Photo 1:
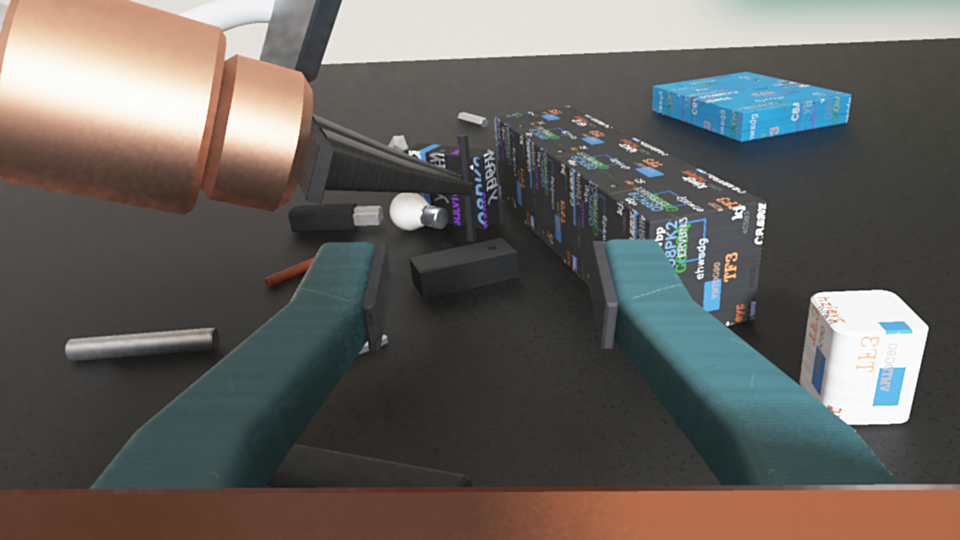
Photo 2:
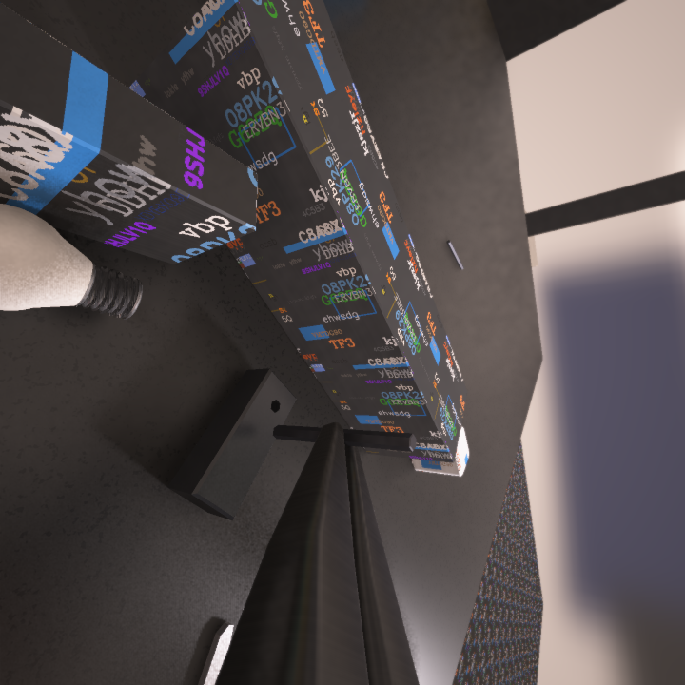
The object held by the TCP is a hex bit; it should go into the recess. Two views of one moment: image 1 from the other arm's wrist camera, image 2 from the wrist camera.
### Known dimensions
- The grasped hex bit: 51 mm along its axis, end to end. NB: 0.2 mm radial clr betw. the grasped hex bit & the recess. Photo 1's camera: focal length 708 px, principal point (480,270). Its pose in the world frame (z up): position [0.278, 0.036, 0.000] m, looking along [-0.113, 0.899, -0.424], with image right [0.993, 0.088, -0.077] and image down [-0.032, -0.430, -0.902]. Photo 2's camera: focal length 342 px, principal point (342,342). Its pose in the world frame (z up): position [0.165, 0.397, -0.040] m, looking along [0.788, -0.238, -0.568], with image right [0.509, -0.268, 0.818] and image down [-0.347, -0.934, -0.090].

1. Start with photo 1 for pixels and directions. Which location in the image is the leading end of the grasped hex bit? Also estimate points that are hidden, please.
(471,240)
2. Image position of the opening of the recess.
(491,248)
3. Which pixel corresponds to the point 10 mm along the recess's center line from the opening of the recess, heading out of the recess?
(490,229)
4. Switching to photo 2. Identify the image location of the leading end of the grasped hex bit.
(276,431)
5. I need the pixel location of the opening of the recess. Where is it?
(275,406)
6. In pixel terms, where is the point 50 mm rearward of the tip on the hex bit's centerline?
(409,442)
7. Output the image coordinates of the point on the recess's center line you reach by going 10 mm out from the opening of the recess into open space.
(295,406)
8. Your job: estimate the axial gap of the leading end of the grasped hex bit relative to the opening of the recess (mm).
6.6 mm
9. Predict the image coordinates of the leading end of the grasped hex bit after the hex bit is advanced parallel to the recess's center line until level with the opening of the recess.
(263,430)
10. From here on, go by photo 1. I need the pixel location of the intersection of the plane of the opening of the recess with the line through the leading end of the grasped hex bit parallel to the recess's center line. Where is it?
(473,253)
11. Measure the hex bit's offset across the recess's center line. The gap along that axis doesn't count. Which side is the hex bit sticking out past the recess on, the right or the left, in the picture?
left
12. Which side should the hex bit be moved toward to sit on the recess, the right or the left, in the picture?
right
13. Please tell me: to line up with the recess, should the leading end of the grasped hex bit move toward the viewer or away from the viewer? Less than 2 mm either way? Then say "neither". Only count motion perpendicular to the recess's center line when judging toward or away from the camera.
away
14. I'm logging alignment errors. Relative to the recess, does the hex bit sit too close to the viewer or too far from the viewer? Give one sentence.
It sits too close to the viewer.
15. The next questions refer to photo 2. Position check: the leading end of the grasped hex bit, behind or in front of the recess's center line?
in front
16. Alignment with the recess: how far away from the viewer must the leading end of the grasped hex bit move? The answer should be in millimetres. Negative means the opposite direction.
+4.6
